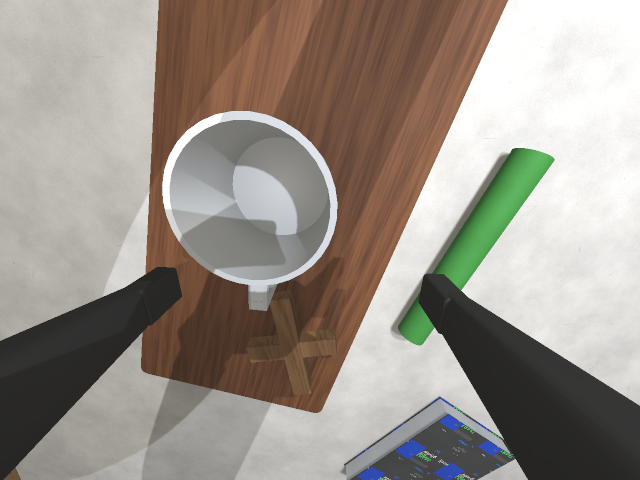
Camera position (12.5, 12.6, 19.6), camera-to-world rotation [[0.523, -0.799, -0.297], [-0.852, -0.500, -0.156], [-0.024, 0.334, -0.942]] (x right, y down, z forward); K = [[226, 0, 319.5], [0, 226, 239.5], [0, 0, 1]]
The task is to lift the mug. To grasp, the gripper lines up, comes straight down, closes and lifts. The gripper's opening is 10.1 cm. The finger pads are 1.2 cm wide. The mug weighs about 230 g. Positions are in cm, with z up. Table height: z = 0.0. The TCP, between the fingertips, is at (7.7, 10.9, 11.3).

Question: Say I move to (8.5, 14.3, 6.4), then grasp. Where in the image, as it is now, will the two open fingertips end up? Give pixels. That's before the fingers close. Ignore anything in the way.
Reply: (181, 203) and (351, 206)

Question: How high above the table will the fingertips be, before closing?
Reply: 6.4 cm

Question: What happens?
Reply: It's held firmly, and lifts cleanly.

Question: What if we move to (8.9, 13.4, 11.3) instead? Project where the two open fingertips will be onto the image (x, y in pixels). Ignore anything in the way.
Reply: (131, 230) and (390, 235)

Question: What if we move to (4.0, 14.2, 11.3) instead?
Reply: (83, 309) and (307, 316)

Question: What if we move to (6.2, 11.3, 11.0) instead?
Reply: (165, 298) and (389, 304)

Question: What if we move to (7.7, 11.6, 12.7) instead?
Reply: (136, 293) and (420, 301)

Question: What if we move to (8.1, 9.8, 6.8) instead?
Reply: (243, 248) and (409, 252)

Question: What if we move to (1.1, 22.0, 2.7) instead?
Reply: (84, 223) and (211, 225)

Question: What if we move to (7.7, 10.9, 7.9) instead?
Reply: (216, 252) and (396, 256)
